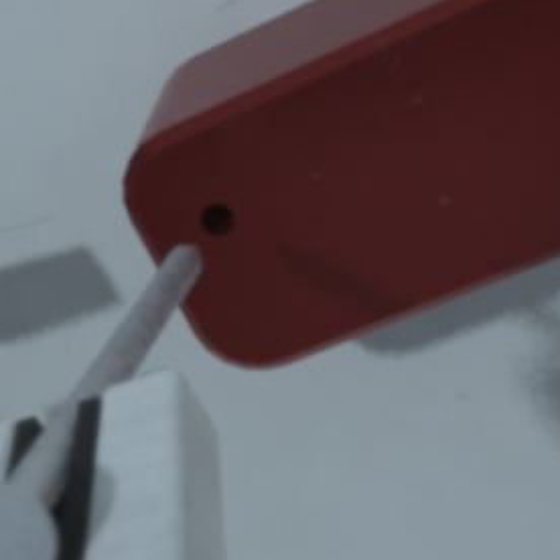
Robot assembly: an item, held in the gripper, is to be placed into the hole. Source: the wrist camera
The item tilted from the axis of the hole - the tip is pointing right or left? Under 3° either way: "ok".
Right

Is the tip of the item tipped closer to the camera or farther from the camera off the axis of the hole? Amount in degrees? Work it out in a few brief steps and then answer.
Tip at (195, 247)
50 mm back along its center line: (93, 398)
If it were straight, that would be at (128, 456)
The difference has a component of 42.1 px closer to the camera
At about 8.97 px/mm, that's 42.1 / 8.97 = 4.7 mm
Its rear end leans asin(4.7 / 50) = 5° that way, so its tip points farther from the camera
So: 5° farther

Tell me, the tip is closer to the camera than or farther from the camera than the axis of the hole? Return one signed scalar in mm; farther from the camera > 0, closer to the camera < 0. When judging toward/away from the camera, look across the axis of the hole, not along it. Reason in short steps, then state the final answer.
Tip at (195, 247), hole at (217, 220)
Gap along the axis ≈ 15.3 mm
Pushed straight in, it lands at (209, 201)
Its miss has a component of 15.5 px closer to the camera
Scale that way ≈ 6.97 px/mm
Offset = 15.5 / 6.97 = 2.2 mm
So: -2.2
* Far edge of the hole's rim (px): (212, 235)
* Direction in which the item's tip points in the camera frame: [0.19, -0.35, 0.92]
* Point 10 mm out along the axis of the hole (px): (208, 250)
